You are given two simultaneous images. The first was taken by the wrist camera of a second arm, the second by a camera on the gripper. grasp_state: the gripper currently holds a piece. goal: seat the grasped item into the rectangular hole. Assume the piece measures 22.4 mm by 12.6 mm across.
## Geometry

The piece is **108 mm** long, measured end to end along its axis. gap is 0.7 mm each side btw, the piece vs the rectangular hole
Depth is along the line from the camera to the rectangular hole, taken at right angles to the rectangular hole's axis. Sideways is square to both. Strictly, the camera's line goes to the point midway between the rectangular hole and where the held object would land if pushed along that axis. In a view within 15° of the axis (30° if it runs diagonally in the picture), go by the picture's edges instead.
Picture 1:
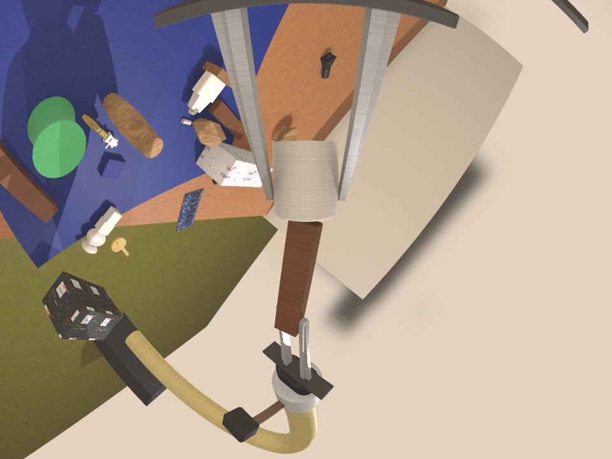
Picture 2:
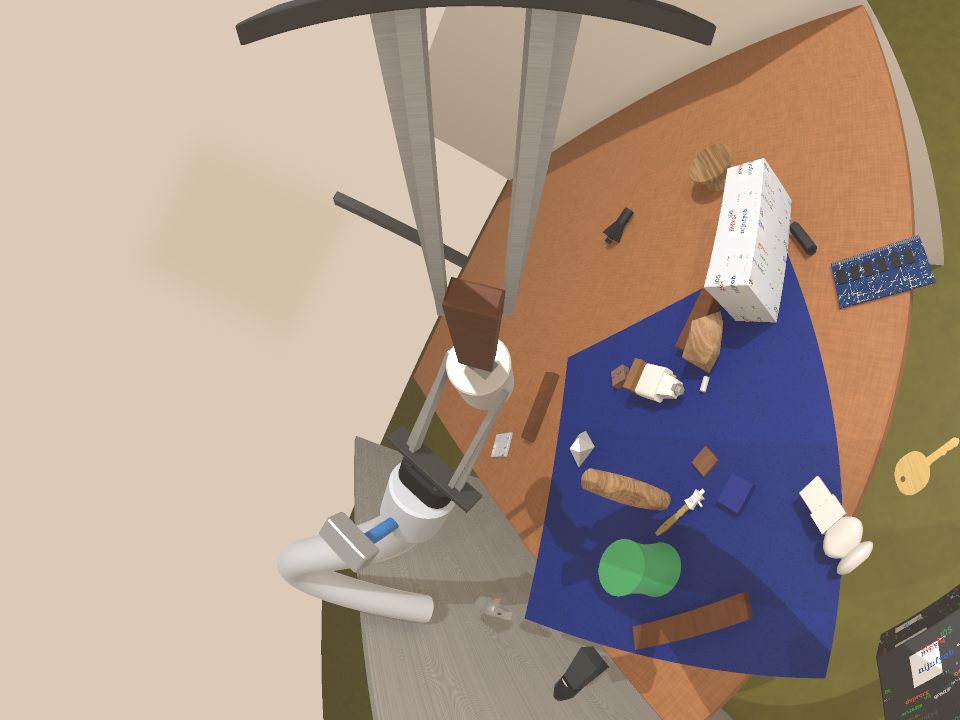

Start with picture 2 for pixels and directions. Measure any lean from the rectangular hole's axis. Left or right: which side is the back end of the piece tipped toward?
Right
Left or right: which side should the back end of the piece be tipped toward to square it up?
Left
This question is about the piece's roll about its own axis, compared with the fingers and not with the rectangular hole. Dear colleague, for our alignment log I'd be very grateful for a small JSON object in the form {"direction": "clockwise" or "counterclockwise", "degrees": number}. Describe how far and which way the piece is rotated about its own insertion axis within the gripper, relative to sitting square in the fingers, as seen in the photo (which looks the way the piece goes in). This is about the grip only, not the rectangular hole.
{"direction": "clockwise", "degrees": 16}
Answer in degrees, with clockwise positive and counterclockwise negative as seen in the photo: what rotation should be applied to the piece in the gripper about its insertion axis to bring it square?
-16°
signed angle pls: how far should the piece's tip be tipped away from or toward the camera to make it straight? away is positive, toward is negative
-8°
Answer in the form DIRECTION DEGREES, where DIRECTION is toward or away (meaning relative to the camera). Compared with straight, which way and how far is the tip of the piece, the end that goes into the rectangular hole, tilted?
away 8
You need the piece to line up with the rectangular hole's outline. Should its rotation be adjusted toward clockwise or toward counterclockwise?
It should be adjusted toward clockwise.
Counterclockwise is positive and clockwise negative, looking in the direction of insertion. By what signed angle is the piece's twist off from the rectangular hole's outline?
+24°
